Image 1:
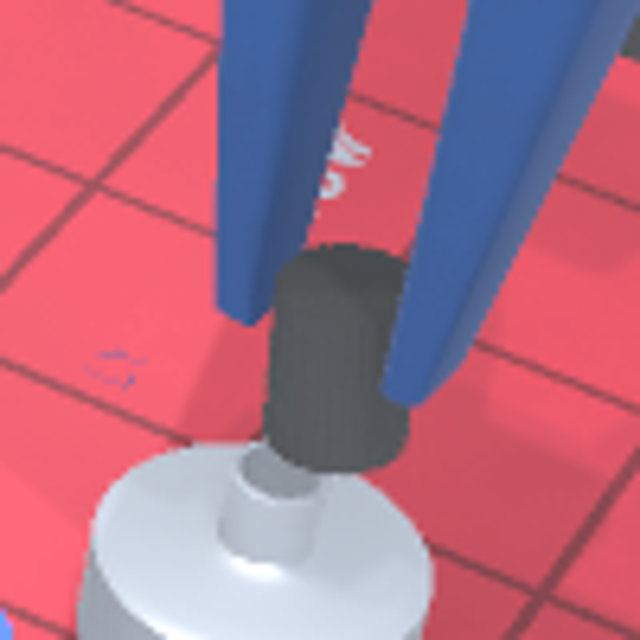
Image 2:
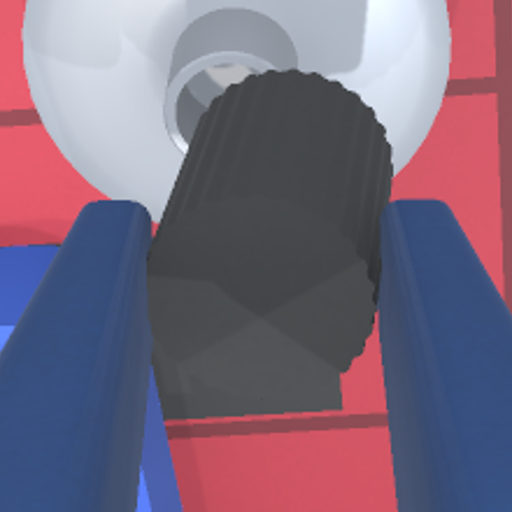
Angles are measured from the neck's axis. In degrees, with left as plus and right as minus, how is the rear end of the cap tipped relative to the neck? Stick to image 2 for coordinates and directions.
+6°

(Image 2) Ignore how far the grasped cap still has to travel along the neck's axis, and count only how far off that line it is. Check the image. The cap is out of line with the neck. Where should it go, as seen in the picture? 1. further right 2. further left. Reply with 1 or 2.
2
